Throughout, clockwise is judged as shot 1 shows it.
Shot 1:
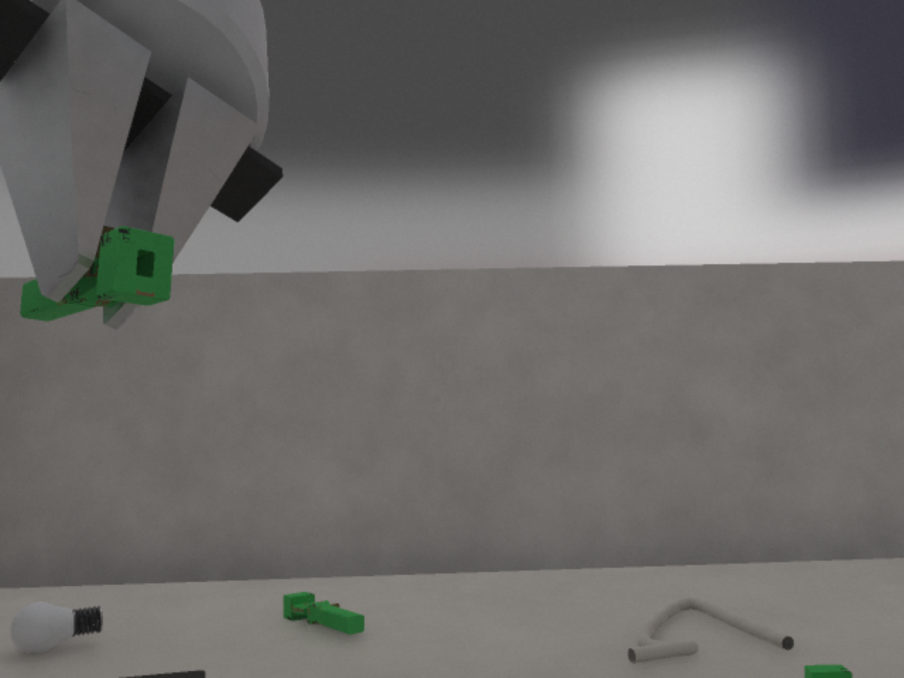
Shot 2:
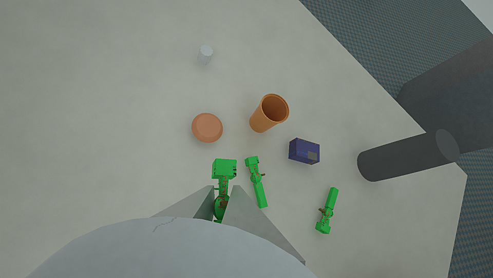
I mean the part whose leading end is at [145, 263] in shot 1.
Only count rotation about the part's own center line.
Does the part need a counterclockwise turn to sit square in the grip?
no

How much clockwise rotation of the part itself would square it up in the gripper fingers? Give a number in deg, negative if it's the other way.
18
